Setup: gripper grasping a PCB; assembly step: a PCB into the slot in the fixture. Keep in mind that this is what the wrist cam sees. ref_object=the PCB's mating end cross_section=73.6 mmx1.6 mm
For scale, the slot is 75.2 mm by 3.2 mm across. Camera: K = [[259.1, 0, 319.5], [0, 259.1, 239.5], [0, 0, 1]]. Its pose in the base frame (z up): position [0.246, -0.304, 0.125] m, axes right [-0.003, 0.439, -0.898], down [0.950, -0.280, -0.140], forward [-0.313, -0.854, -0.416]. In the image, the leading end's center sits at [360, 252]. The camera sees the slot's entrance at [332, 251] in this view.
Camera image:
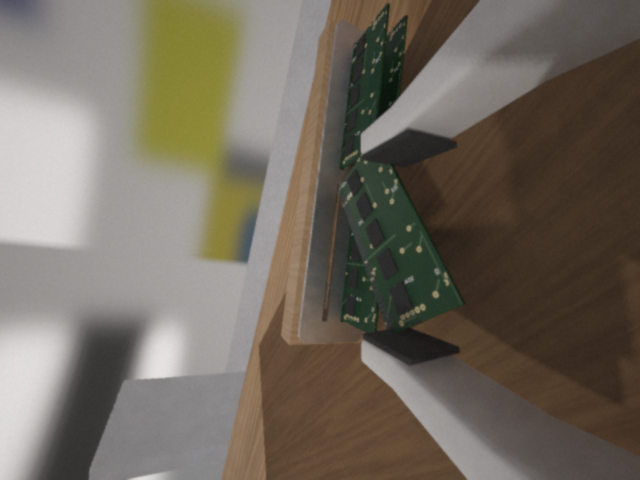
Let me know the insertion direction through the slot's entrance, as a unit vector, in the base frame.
[-0.26, -0.97, 0.00]
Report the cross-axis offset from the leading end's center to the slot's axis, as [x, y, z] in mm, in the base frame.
[0.0, 0.0, 0.3]
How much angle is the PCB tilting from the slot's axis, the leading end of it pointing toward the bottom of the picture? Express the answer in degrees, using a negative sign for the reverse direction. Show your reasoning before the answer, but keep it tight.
Leading end at [360, 252]
30 mm back along its center line: [403, 210]
If it were straight, that would be at [409, 253]
The difference has a component of 43.9 px toward the top of the picture
At about 2.82 px/mm, that's 43.9 / 2.82 = 15.6 mm
Its back end leans asin(15.6 / 30) = 31° that way, so its leading end points toward the bottom of the picture
Answer: 31
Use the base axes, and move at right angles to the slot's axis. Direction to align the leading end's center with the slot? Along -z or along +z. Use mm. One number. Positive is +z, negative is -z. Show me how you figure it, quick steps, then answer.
Move toward the bottom of the picture ≈ 0.0 mm, along [0.96, -0.26, -0.09]
Move to the far side ≈ -0.3 mm, along [-0.09, 0.02, -1.00]
z: 0.0 × -0.09 + -0.3 × -1.0 = 0.3 mm
Answer: 0.3
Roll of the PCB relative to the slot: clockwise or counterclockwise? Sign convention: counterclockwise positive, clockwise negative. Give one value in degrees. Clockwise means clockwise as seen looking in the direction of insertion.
7
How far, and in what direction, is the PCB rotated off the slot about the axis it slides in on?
7 degrees counterclockwise
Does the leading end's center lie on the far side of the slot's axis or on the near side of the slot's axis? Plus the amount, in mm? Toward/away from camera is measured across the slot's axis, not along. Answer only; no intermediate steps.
0.3 mm to the far side
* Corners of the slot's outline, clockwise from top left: [337, 182], [342, 184], [327, 321], [321, 321]
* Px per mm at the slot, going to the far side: 1.6
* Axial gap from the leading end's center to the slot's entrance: 26.4 mm
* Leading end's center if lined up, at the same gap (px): [360, 252]
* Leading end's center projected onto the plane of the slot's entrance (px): [333, 251]
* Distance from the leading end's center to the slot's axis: 0.3 mm
